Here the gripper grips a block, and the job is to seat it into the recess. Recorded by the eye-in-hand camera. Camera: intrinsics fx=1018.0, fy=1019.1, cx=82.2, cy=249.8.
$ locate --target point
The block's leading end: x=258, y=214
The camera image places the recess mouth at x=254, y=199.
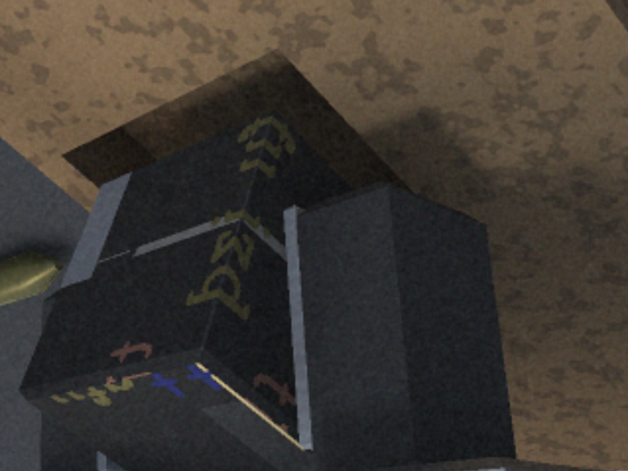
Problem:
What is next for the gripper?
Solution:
It's lined up and straight, so guide it straight in.
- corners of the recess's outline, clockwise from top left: x=60, y=155, x=277, y=48, x=466, y=248, x=237, y=308
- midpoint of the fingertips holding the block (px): x=237, y=256
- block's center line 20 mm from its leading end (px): x=218, y=351
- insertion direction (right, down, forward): [0.32, -0.78, 0.53]
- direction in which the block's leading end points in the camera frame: [0.31, -0.79, 0.53]
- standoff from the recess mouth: 1.5 mm
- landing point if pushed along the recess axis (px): x=260, y=205
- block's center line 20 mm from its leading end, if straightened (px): x=217, y=351
